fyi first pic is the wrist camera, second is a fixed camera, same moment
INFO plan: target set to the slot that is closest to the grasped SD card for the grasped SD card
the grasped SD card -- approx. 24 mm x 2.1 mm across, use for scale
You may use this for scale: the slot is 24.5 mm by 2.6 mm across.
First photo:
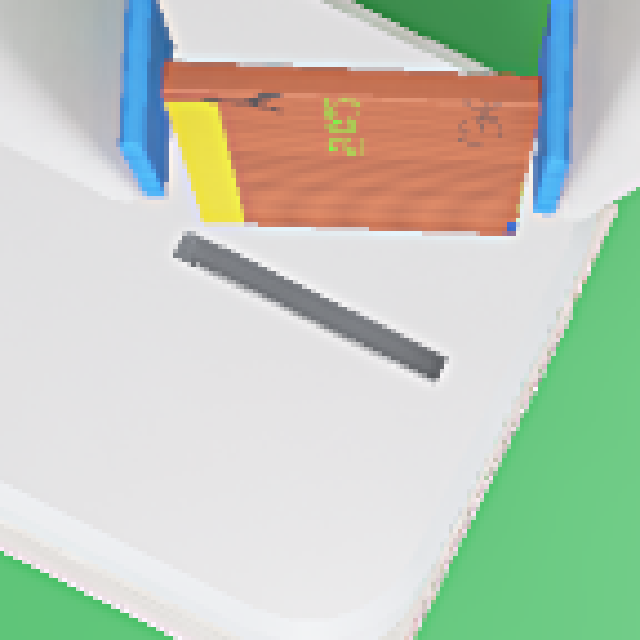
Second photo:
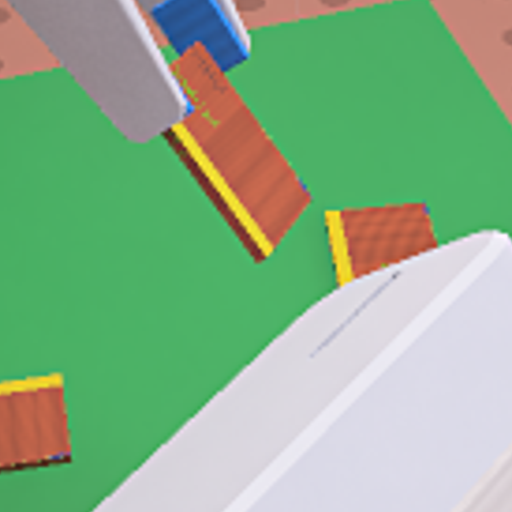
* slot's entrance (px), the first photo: (310, 306)
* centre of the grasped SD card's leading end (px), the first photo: (359, 217)
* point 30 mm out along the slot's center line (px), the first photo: (303, 218)
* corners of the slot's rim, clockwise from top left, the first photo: (186, 228), (448, 357), (434, 385), (172, 256)
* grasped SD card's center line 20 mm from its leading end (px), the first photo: (355, 139)
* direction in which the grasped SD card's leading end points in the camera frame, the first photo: [0.00, 0.15, 0.99]
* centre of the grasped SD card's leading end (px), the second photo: (286, 230)
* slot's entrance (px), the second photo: (354, 314)
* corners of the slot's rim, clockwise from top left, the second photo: (304, 360), (393, 274), (403, 270), (314, 357)
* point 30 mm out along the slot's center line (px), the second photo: (248, 159)
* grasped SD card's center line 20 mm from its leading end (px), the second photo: (212, 129)
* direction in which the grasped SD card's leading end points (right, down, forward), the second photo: [0.59, 0.78, 0.18]
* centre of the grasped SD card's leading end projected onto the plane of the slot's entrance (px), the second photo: (344, 313)
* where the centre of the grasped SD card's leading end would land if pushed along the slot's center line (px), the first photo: (358, 266)
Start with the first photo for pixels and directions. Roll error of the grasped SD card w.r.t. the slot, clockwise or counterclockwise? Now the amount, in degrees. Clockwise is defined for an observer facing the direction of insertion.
24° counterclockwise
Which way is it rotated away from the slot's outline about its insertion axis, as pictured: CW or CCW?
CCW
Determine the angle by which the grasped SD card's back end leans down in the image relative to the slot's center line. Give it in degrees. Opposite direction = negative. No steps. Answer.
-1
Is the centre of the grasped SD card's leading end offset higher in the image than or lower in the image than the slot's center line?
higher
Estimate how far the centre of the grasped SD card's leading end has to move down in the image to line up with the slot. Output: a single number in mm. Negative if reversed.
3.5
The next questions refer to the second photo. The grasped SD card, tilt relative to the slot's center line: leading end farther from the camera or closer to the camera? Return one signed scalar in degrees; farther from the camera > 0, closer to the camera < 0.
1
